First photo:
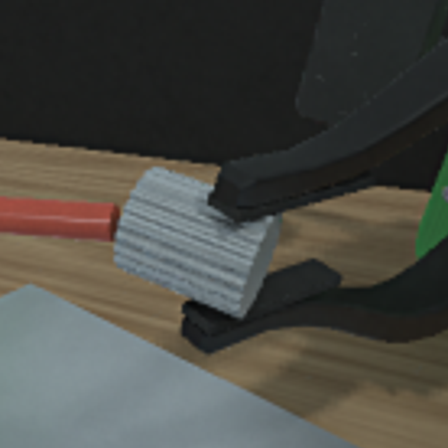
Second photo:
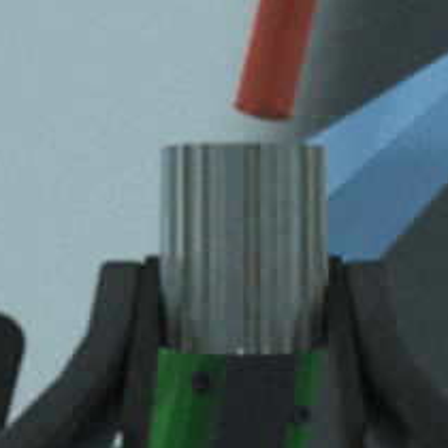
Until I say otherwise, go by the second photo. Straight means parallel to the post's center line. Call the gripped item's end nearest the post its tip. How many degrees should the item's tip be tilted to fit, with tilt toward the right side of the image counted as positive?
13°
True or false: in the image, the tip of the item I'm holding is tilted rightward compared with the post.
False
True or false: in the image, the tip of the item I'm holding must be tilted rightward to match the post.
True
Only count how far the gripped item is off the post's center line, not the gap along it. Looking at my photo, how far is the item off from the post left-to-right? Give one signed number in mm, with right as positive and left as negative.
-1.3 mm
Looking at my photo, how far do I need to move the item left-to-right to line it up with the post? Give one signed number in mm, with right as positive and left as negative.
+1.3 mm
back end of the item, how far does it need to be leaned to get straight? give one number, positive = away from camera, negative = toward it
-11°
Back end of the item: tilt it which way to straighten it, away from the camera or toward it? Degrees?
Toward the camera, 11°
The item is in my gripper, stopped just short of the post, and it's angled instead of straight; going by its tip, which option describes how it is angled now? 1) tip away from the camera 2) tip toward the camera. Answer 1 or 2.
2
